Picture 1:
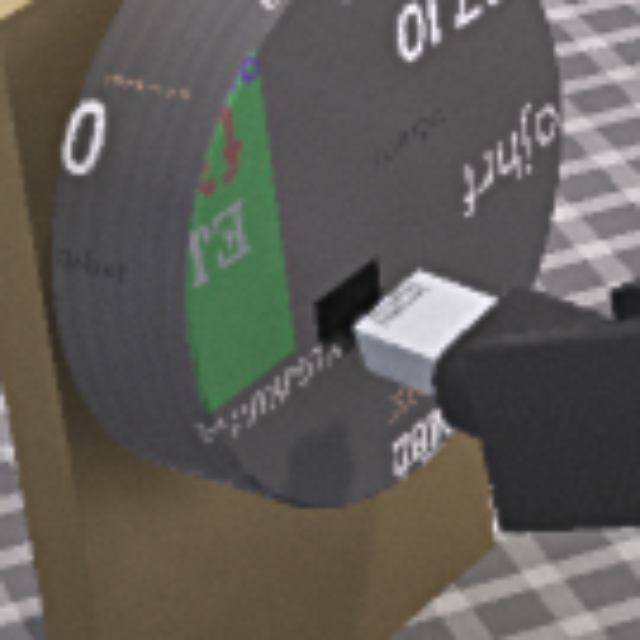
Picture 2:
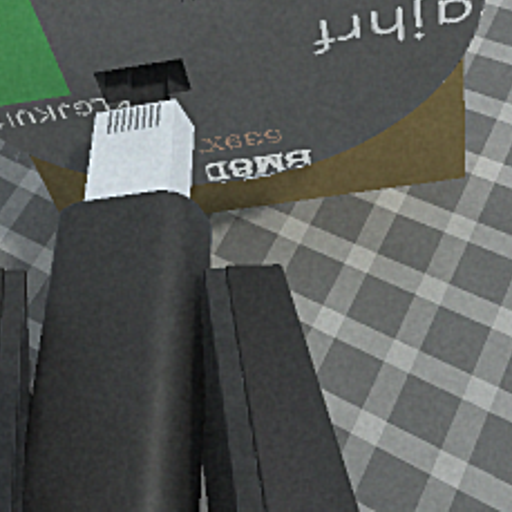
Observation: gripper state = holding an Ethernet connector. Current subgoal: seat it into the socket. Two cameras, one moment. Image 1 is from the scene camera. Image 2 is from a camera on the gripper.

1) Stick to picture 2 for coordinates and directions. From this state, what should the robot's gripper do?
Tilt the Ethernet connector's tail end 7° to the right, pivoting on its leading end. Roll it 11° clockwise, as seen from its tail end. Then slide it straight in.
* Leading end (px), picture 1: (391,319)
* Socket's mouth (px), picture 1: (348,306)
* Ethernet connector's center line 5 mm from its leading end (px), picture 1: (422,331)
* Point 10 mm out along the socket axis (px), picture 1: (417,325)
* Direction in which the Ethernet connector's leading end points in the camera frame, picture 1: [-0.83, -0.28, 0.49]
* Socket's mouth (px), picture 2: (143,81)
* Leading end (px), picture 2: (145,118)
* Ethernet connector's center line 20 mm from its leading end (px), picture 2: (131,255)
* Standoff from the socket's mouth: 6.1 mm
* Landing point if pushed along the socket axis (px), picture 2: (143,82)
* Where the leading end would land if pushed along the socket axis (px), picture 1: (349,307)
